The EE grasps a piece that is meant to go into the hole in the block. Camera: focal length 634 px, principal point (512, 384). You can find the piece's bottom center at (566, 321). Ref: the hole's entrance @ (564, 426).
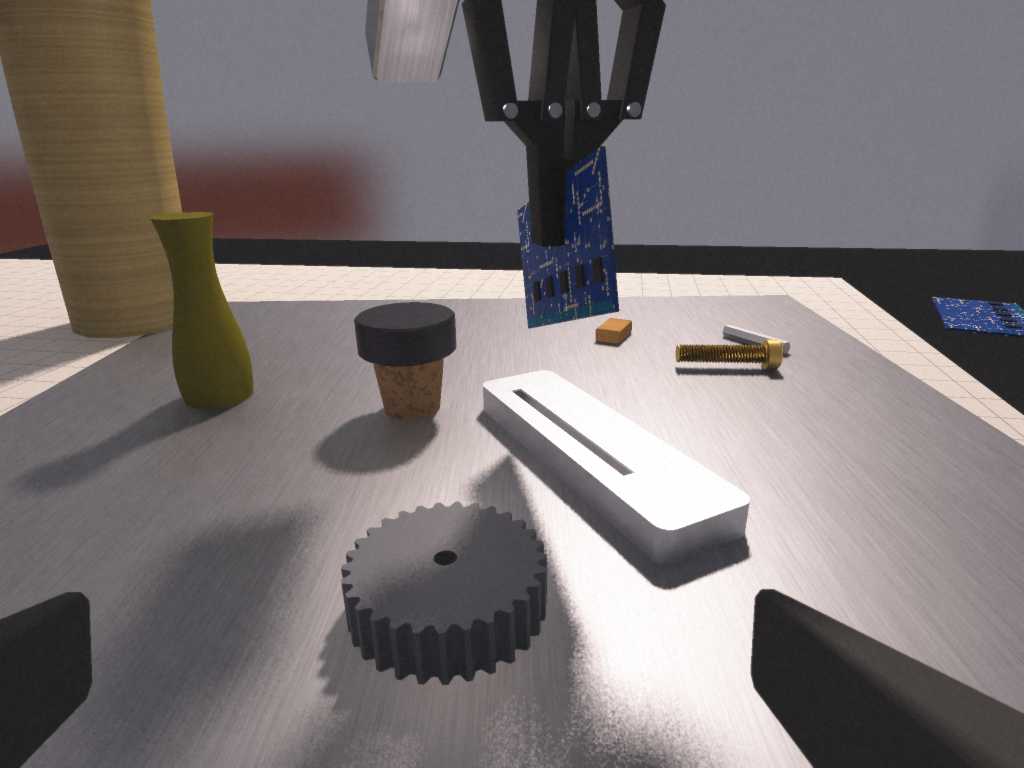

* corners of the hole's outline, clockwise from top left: (512, 390), (520, 389), (633, 472), (623, 475)
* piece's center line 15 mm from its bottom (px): (562, 280)
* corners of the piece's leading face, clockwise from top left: (529, 328), (612, 312), (616, 312), (533, 328)
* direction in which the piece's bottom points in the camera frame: [0.09, 0.99, 0.05]
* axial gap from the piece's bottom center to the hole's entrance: 42 mm
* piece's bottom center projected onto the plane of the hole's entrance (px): (564, 425)
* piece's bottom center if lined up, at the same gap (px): (566, 321)
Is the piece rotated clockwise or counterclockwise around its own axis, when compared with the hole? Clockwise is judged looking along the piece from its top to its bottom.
clockwise
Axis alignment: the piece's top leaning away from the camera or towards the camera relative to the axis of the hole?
away
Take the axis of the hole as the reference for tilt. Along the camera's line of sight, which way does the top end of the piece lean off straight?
Away from the camera
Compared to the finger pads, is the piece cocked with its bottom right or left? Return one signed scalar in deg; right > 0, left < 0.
-2
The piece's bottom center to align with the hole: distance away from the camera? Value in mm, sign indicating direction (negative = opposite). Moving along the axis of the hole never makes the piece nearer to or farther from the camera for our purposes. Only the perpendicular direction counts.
0
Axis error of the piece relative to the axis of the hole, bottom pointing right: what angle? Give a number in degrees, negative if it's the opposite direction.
6
